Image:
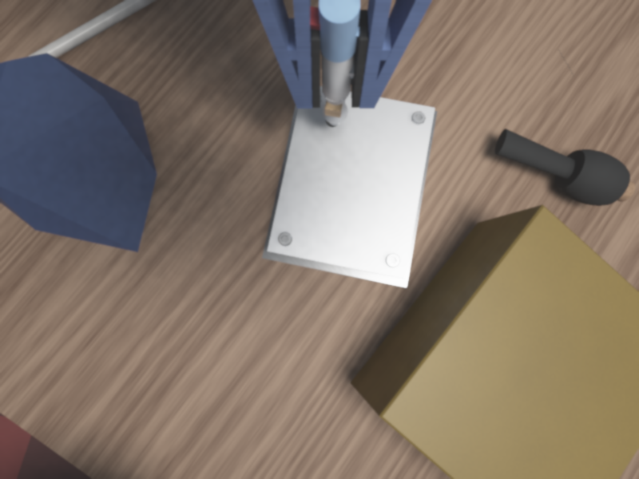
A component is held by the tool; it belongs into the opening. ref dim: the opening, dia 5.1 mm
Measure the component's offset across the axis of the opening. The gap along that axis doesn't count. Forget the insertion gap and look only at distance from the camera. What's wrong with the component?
Too close to the camera.
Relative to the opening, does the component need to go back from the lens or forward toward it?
Back from the lens, 1.8 mm.
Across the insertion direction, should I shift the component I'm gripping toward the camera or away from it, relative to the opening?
I should shift it away from the camera.
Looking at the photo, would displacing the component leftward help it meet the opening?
Yes
